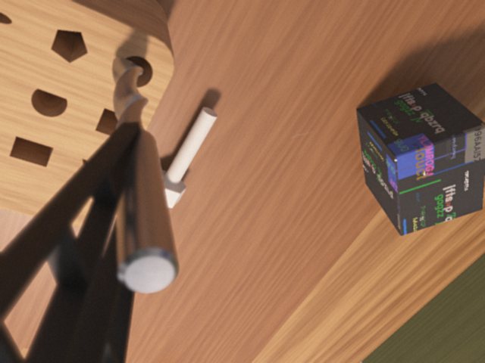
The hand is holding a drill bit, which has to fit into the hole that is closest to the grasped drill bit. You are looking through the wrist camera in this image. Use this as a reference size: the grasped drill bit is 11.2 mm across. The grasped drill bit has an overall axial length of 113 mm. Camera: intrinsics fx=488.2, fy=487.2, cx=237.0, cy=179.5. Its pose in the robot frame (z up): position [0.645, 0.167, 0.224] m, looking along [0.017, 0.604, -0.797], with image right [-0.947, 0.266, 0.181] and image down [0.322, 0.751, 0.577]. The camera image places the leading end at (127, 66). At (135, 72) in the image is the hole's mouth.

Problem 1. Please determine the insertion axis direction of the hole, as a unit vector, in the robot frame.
[0.00, 0.00, -1.00]
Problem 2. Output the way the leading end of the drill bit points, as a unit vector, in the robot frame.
[0.05, 0.04, -1.00]
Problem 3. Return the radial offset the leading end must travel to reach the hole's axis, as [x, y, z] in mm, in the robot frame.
[-1.8, 4.0, 0.0]
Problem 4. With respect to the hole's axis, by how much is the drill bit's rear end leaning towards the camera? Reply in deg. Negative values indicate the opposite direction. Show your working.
Leading end at (127, 66)
50 mm back along its center line: (133, 125)
If it were straight, that would be at (127, 133)
The difference has a component of 8.1 px nearer to the camera
At about 3.01 px/mm, that's 8.1 / 3.01 = 2.7 mm
Its rear end leans asin(2.7 / 50) = 3° that way, so its leading end points further from the camera
Answer: 3
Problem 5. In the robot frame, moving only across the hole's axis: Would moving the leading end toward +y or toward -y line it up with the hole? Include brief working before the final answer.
Move to the right ≈ 3.1 mm, along [-0.93, 0.37, 0.00]
Move further from the camera ≈ 3.1 mm, along [0.37, 0.93, 0.00]
y: 3.1 × 0.37 + 3.1 × 0.93 = 4.0 mm
Answer: +y
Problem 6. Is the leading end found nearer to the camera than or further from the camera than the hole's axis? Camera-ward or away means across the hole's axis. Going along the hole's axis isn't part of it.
nearer
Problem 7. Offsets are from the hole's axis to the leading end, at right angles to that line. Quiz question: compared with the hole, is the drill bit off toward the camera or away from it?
Toward it
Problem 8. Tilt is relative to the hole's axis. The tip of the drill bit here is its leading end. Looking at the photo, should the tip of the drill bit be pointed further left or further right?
It should be pointed further right.
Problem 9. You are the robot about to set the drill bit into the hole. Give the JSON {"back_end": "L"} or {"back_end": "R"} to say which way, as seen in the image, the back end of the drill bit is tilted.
{"back_end": "R"}
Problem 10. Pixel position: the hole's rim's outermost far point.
(136, 87)
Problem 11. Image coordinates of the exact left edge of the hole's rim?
(118, 71)
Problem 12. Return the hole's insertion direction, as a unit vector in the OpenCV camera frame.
[-0.18, -0.58, 0.80]
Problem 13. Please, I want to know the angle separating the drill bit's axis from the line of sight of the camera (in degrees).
19
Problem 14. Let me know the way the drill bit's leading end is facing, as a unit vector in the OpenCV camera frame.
[-0.22, -0.53, 0.82]
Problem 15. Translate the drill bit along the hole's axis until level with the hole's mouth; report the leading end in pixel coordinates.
(127, 64)
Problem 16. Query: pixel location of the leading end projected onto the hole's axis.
(135, 74)
